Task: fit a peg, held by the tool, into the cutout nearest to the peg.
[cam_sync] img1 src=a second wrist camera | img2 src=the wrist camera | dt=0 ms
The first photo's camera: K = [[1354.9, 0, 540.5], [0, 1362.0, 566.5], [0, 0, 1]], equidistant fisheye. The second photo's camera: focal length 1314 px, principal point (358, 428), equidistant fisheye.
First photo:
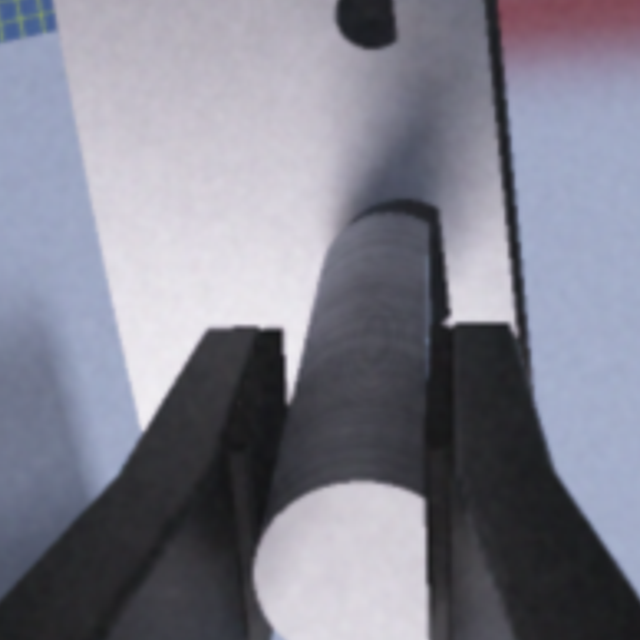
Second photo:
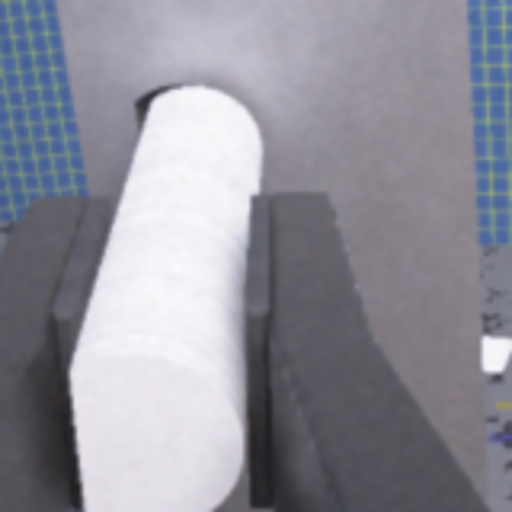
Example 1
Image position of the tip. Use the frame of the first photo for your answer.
(389, 279)
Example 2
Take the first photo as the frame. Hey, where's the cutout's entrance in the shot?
(404, 267)
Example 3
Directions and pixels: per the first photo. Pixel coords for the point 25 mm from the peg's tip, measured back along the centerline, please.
(381, 370)
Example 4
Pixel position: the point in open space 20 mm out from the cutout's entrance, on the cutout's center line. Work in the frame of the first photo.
(398, 335)
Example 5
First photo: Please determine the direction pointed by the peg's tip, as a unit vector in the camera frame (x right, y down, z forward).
[-0.07, -0.53, 0.85]
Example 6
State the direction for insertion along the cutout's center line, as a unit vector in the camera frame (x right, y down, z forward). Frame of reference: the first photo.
[-0.06, -0.53, 0.85]
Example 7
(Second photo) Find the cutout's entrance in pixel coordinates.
(182, 149)
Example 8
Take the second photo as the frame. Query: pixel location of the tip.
(194, 152)
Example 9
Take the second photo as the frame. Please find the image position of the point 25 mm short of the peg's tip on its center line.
(176, 241)
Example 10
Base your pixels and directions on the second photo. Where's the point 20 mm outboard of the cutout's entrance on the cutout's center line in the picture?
(168, 217)
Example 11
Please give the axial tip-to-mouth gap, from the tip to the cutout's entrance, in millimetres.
2.3
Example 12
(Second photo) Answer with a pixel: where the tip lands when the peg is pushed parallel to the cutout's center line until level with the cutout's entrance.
(195, 145)
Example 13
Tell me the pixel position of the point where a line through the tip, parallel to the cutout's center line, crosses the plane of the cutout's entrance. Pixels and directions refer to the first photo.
(390, 272)
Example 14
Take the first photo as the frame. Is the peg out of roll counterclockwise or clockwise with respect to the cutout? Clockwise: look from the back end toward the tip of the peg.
Clockwise
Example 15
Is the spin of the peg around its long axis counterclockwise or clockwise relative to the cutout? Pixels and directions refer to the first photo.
Clockwise
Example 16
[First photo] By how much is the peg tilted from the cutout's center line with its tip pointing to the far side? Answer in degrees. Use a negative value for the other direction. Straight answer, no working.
0
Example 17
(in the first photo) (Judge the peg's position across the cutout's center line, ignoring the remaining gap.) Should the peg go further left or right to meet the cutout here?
right
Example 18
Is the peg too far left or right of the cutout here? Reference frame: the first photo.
left
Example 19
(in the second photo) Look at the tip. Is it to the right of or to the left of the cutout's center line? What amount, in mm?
1.4 mm right
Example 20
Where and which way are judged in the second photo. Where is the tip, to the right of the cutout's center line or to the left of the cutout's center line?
Right
